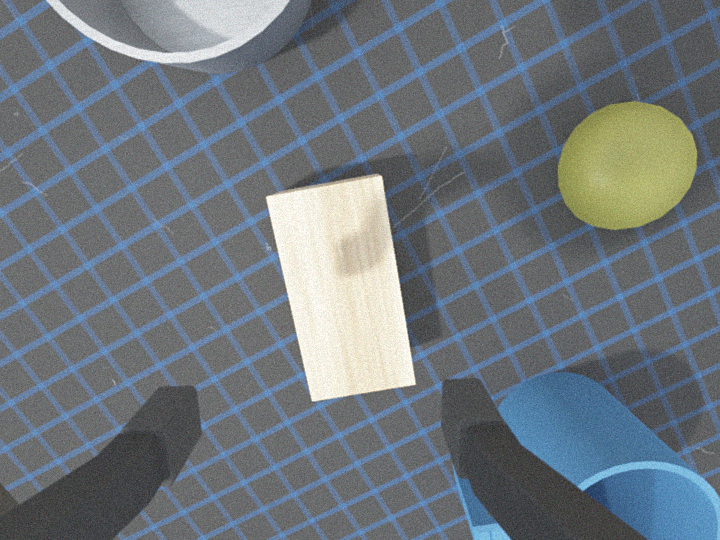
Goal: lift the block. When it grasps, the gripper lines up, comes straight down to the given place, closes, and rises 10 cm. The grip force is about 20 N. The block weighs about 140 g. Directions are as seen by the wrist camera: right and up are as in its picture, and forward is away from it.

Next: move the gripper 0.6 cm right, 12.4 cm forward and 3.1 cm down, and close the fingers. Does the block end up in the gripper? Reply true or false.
false

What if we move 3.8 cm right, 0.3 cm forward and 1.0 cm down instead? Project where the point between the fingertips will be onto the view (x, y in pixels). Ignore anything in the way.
[458, 441]

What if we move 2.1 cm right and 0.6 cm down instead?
[397, 428]
